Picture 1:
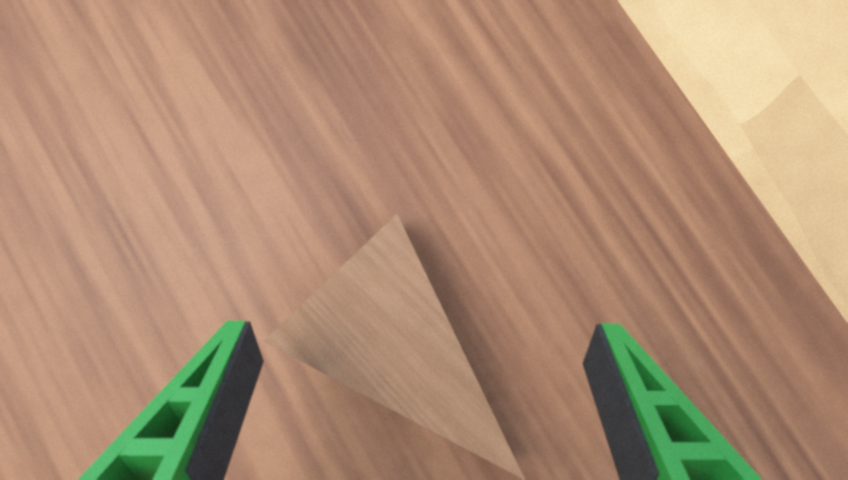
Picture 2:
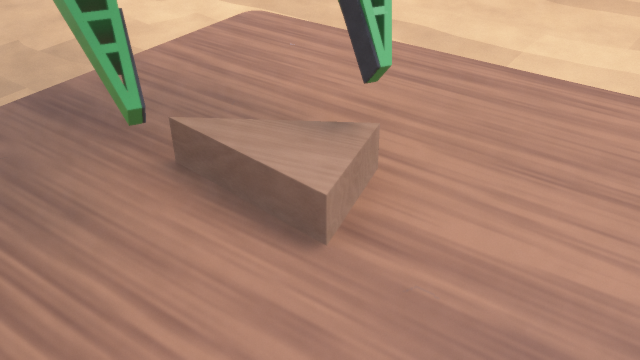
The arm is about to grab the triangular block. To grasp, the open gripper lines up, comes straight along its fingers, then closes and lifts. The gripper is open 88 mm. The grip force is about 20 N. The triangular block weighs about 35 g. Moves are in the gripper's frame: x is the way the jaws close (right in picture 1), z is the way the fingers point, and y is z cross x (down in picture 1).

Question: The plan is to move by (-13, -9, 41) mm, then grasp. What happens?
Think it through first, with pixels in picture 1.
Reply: Open fingertips: (248, 224) and (519, 226)
Their height above the table: 24 mm
Way in: clear.
The fingers overlap it by 7 mm from their tips.
They meet a corner or a slope.
That's too steep for friction to hold.
Answer: It slips out of the fingers as they lift.
